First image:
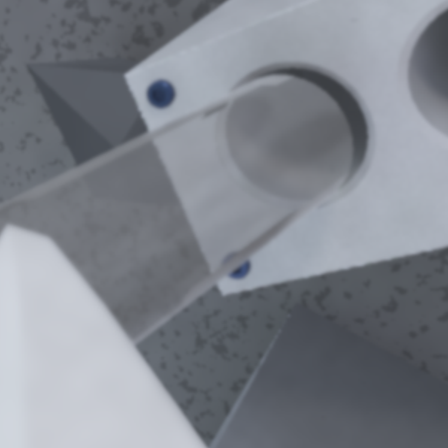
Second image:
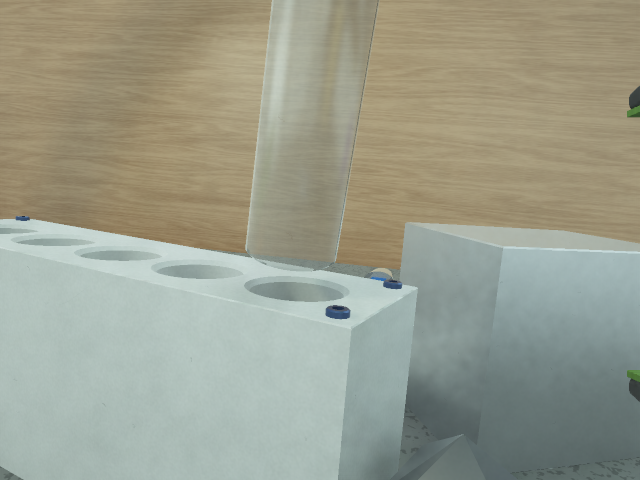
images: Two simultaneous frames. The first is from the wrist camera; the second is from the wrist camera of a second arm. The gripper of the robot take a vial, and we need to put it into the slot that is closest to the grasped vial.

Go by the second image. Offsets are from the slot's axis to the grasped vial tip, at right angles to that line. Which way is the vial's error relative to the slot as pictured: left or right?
Left

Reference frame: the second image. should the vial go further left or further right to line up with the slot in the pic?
further right

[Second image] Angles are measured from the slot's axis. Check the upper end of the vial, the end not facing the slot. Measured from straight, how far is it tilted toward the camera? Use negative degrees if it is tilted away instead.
10°

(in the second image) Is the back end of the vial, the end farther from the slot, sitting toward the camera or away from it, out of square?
Toward the camera

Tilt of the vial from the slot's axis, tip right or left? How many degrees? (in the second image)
left, 4°

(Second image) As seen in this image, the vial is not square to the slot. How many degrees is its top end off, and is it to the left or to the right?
4 degrees, to the right

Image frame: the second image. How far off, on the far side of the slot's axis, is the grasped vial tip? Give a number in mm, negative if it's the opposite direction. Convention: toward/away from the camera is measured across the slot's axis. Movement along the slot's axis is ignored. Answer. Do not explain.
-0.6
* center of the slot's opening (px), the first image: [292, 138]
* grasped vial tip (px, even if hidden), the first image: [285, 142]
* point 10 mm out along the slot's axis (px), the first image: [276, 158]
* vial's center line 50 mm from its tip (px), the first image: [113, 247]
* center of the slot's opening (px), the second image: [297, 287]
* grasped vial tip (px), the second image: [290, 255]
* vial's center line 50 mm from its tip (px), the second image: [320, 38]
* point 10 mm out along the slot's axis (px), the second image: [300, 248]
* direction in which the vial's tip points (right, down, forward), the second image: [-0.15, 0.94, 0.30]
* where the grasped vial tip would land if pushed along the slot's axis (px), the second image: [288, 287]
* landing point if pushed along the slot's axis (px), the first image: [297, 126]

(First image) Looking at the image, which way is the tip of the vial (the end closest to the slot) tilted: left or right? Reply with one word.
right

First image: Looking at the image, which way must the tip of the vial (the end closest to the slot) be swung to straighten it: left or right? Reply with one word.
left
